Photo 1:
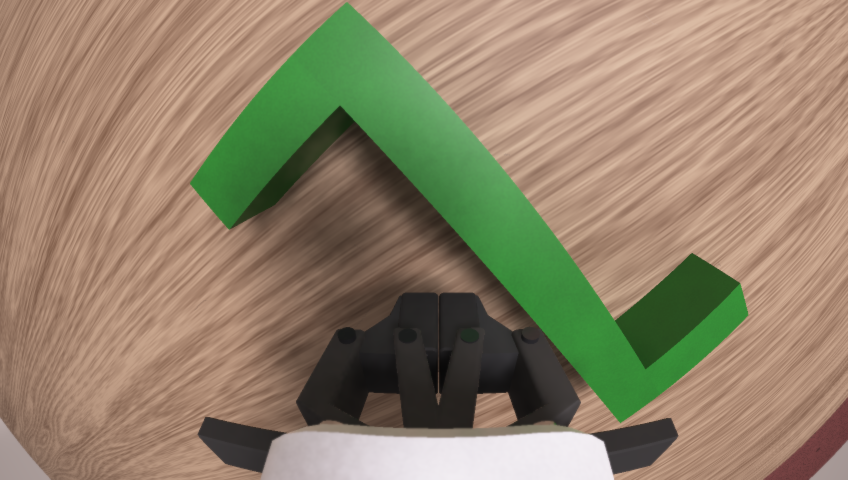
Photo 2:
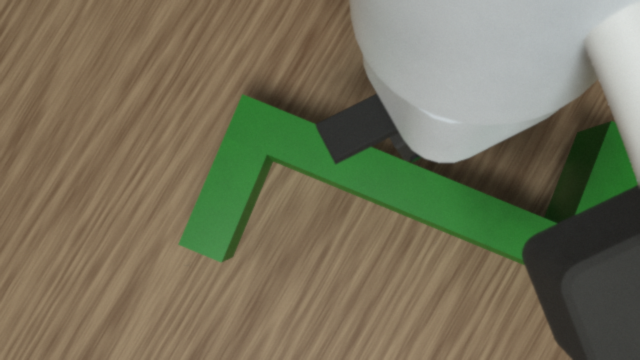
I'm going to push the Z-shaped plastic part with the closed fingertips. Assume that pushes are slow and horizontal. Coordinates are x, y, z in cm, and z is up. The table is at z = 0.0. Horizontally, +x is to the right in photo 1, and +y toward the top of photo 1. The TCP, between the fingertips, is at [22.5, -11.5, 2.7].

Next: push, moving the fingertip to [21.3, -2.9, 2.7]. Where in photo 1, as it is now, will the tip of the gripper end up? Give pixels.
[394, 12]

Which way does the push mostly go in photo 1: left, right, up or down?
up

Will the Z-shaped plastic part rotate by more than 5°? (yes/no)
yes
